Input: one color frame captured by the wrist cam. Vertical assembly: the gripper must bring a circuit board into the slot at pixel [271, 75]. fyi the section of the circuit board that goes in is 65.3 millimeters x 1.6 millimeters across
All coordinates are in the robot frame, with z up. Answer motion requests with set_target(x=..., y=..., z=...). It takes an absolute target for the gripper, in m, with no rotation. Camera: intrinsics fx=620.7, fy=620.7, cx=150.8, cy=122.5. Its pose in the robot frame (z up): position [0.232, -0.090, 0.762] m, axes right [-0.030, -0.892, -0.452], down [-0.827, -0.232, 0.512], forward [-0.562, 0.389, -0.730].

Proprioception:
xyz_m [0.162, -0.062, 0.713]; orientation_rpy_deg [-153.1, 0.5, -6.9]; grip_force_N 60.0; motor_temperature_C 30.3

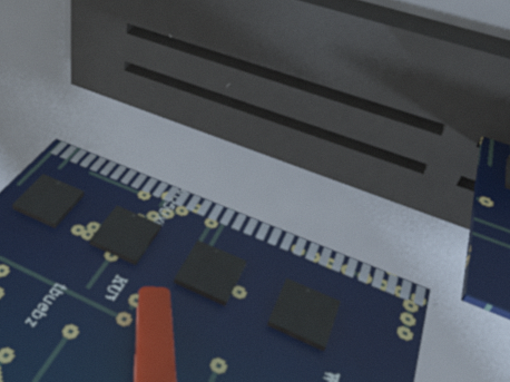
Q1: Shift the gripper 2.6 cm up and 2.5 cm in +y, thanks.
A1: set_target(x=0.162, y=-0.037, z=0.739)
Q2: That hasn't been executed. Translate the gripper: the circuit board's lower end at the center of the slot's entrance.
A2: set_target(x=0.169, y=-0.059, z=0.679)
